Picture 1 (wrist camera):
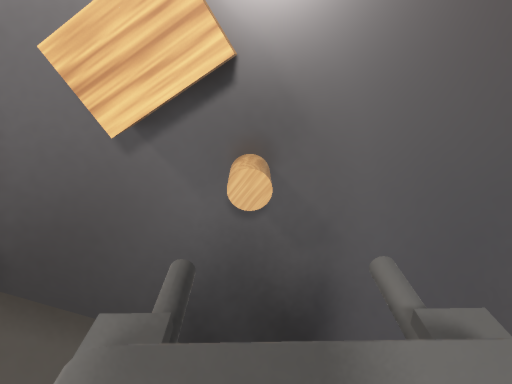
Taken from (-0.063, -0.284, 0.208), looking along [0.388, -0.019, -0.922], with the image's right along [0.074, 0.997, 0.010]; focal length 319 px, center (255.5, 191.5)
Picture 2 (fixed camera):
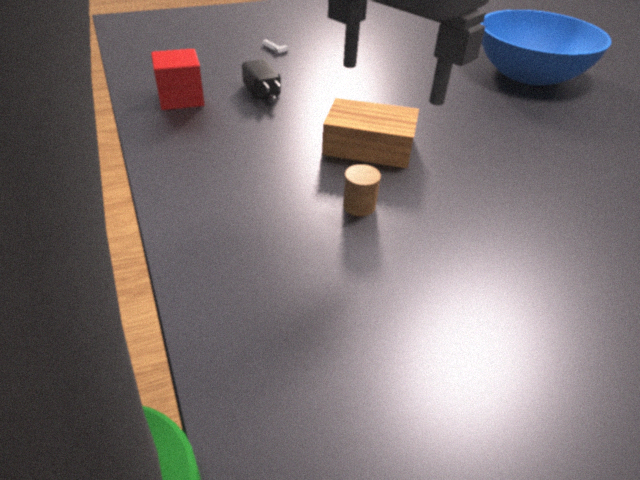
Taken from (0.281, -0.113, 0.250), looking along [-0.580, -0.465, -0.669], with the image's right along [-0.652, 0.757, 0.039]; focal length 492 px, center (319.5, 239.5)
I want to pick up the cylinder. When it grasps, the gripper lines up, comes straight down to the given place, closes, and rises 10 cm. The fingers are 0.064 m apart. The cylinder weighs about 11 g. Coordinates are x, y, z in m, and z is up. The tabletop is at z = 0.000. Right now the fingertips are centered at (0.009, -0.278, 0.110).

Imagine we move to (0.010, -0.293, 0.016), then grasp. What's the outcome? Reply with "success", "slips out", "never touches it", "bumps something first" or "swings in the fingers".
success

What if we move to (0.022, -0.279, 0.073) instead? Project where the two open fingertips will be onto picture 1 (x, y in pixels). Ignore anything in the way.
(211, 244) and (340, 242)

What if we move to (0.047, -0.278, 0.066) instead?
(219, 277) and (337, 276)
